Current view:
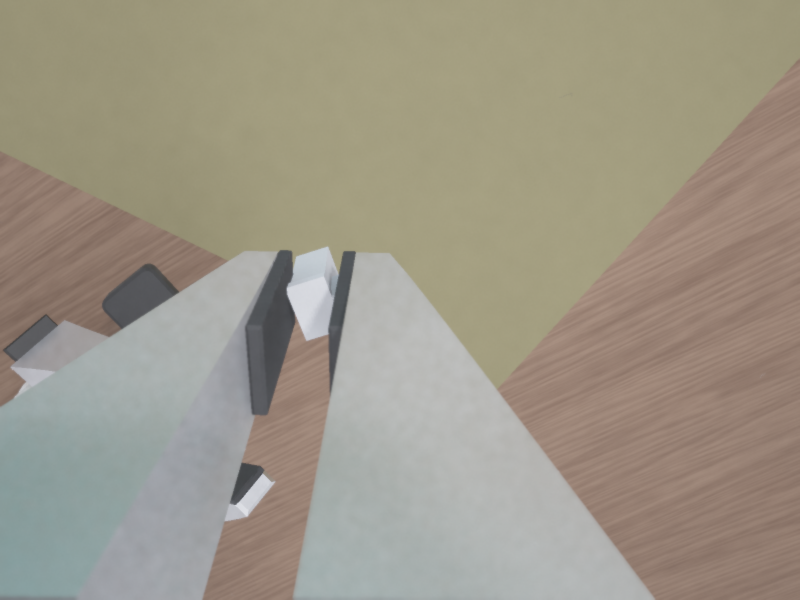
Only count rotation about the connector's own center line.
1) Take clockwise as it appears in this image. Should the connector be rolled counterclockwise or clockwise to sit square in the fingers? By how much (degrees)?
Clockwise, 18°
